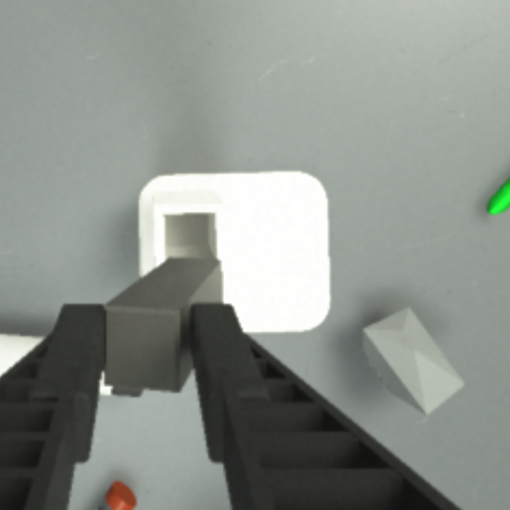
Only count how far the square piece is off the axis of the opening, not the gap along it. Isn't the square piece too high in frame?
No
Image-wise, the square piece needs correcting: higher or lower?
Higher
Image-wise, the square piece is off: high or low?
Low
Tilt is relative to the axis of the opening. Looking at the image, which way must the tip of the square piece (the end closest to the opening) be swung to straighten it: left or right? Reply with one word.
left
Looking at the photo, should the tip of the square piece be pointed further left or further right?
It should be pointed further left.
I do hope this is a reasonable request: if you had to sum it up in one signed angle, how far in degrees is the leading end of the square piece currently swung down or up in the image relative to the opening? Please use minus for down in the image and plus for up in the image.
-5°
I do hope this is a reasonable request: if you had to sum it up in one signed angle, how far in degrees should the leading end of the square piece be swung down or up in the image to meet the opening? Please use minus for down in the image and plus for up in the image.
+5°
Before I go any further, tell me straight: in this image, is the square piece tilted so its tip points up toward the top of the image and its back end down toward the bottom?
No
